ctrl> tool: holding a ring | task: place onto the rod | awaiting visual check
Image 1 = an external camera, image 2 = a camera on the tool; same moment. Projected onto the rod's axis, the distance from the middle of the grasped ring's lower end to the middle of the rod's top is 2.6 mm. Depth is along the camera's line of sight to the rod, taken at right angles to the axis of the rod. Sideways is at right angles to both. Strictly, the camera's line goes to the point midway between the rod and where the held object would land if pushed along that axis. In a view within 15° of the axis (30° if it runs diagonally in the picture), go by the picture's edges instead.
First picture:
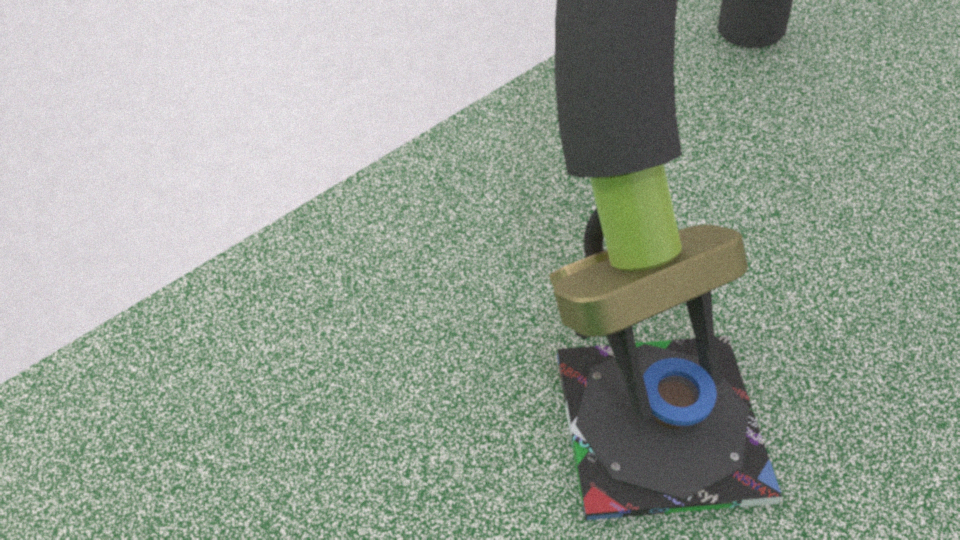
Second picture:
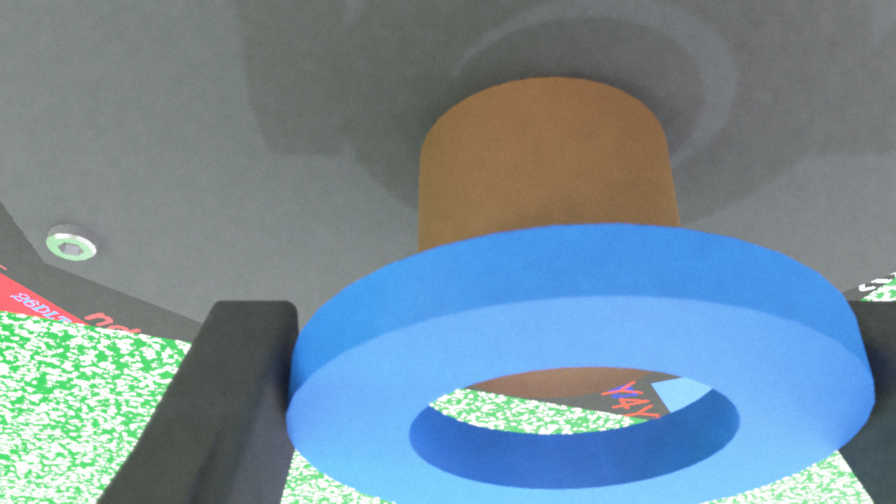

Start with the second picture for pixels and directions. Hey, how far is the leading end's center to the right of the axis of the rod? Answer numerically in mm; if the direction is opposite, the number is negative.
0.8
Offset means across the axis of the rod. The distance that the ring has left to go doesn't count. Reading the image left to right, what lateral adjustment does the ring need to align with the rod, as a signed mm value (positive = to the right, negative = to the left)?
-0.8 mm
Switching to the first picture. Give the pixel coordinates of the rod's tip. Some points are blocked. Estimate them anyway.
(675, 395)
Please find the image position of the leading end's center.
(677, 393)
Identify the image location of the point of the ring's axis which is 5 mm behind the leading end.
(678, 389)
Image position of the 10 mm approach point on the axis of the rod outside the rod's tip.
(678, 388)
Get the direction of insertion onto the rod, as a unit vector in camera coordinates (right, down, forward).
[0.01, 0.65, 0.76]
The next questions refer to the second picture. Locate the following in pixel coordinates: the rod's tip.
(555, 349)
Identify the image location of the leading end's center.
(566, 375)
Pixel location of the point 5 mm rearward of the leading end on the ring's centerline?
(570, 427)
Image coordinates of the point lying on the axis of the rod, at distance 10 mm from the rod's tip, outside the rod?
(562, 453)
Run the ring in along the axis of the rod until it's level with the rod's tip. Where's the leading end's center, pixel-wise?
(564, 350)
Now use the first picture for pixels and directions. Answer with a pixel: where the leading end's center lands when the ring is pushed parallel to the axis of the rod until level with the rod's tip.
(676, 395)
